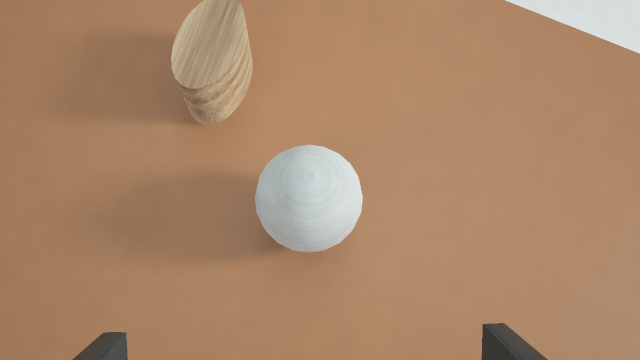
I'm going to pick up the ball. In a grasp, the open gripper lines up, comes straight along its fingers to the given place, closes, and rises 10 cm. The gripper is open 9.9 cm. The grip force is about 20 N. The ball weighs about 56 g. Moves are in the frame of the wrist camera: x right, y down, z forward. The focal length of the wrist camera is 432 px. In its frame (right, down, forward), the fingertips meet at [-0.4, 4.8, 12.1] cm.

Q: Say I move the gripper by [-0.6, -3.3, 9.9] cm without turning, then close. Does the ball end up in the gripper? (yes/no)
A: yes

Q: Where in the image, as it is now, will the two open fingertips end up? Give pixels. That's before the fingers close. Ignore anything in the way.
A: [203, 210] and [397, 207]

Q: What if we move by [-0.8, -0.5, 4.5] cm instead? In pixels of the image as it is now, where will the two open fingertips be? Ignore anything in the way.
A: [159, 292] and [418, 287]

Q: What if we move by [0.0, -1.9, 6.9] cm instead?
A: [198, 247] and [423, 243]

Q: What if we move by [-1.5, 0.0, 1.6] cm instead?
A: [102, 333] and [414, 325]
